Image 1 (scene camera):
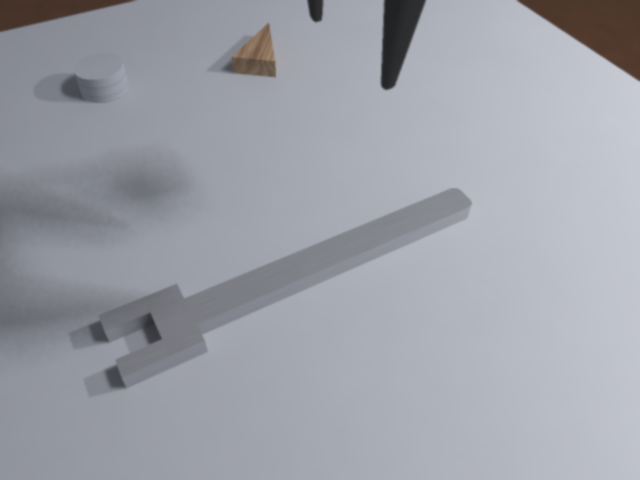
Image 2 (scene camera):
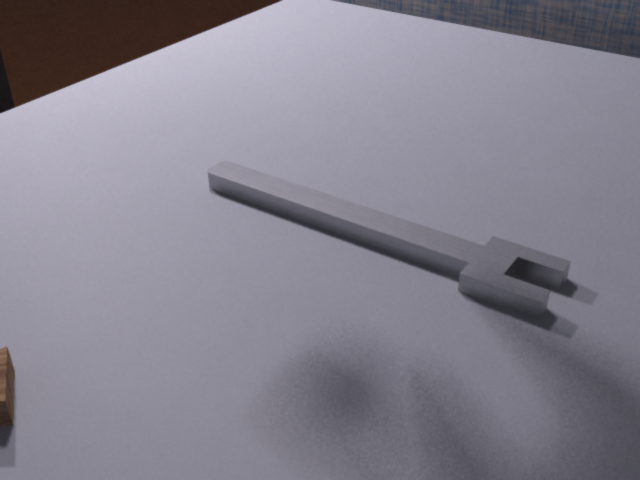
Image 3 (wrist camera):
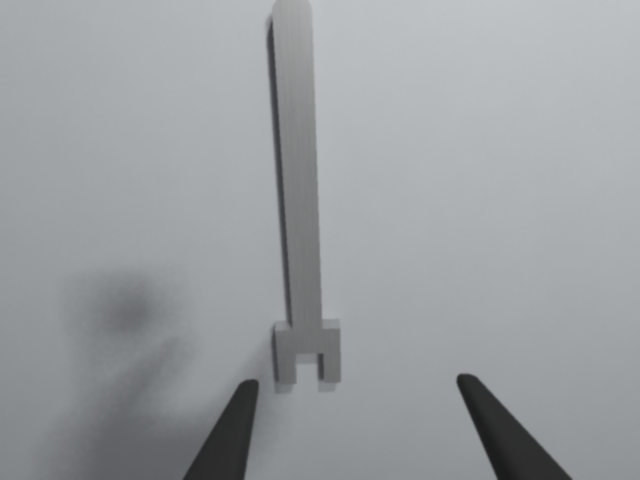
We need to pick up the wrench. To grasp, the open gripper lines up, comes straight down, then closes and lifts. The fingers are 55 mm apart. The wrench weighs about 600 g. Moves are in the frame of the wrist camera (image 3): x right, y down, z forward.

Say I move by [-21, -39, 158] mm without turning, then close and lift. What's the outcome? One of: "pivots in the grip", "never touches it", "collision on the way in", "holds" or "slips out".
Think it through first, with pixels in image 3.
Open fingertips: [261, 241] and [345, 239]
Their height above the table: 8 mm
Way in: clear.
The fingers overlap it by 4 mm from their tips.
Width at the pads: 20 mm
Once gripped, the pads press on it head-on.
Weight: about 600 g
Center of mass: [303, 239], 2 mm horizontally from the middle of where it's gripped
The pads can hold that.
Answer: holds
